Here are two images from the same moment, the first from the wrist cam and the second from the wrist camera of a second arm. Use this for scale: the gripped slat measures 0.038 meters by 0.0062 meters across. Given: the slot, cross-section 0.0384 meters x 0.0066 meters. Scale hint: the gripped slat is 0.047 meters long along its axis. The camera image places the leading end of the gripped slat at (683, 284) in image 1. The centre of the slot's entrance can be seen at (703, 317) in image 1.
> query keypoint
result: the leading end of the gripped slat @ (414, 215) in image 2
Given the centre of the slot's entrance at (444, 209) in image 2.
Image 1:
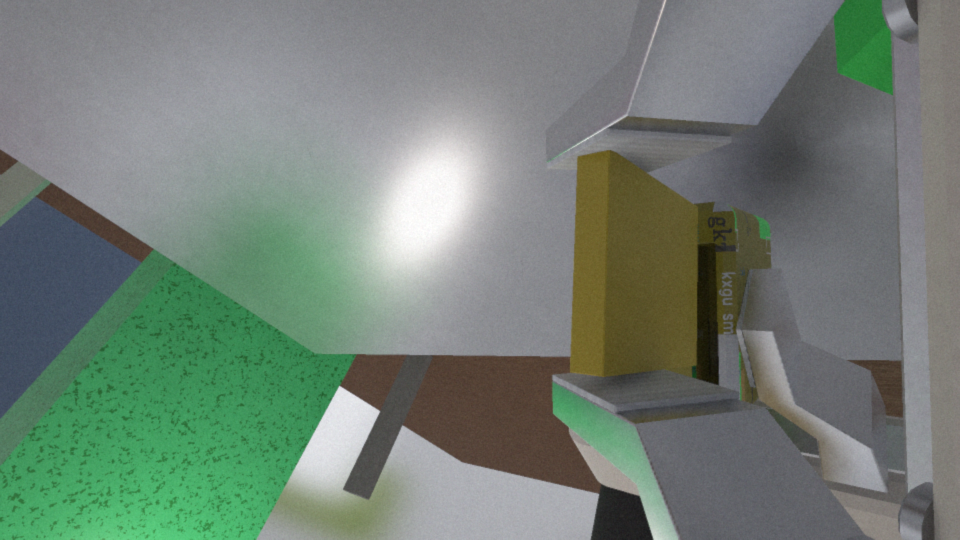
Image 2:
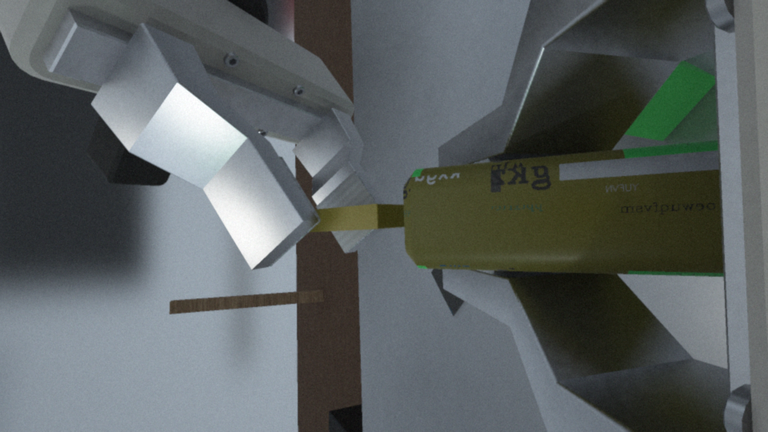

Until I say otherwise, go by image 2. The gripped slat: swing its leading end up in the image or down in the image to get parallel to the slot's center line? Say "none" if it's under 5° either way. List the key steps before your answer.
Leading end at (414, 215)
30 mm back along its center line: (335, 220)
If it were straight, that would be at (328, 218)
The difference has a component of 2.3 px down in the image
At about 3.05 px/mm, that's 2.3 / 3.05 = 0.8 mm
Its back end leans asin(0.8 / 30) = 2° that way, so its leading end points up in the image
Answer: none
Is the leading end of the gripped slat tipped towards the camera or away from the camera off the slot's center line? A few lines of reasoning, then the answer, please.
Leading end at (414, 215)
30 mm back along its center line: (335, 220)
If it were straight, that would be at (328, 218)
The difference has a component of 6.3 px away from the camera
At about 1.73 px/mm, that's 6.3 / 1.73 = 3.6 mm
Its back end leans asin(3.6 / 30) = 7° that way, so its leading end points towards the camera
Answer: Towards
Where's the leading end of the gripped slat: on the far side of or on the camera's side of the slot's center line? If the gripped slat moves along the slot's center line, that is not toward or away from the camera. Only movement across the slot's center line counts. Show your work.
Image 2: leading end at (414, 215), slot at (444, 209)
Image 1: leading end at (683, 284), slot at (703, 317)
Let g be the gap along the axis, d the offset away from image 2's camera, and s the offset downward in image 2
s ≈ 1.3 mm
In image 2 it looks 8.6 mm out along the axis: 0.96 g - 0.29 d = 8.6
In image 1 it looks -8.7 mm across the axis (down is positive): -0.93 d - 0.36 s = -8.7
Solving: g = 11.6 mm, d = 8.9 mm
Answer: Far side
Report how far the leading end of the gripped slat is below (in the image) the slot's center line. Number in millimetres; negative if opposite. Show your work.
Leading end at (414, 215), slot at (444, 209)
Gap along the axis ≈ 11.7 mm
Pushed straight in, it lands at (454, 214)
Its miss has a component of 5.0 px down in the image
Scale that way ≈ 3.79 px/mm
Offset = 5.0 / 3.79 = 1.3 mm
Answer: 1.3
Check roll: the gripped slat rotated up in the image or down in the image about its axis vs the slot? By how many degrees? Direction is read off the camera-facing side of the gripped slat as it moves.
0°
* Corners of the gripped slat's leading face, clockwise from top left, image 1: (671, 209), (698, 207), (696, 365), (669, 362)
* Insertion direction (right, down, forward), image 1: [0.64, -0.01, 0.77]
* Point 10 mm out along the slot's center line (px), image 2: (408, 211)
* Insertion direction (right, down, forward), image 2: [0.90, -0.04, -0.44]
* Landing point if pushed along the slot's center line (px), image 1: (697, 283)
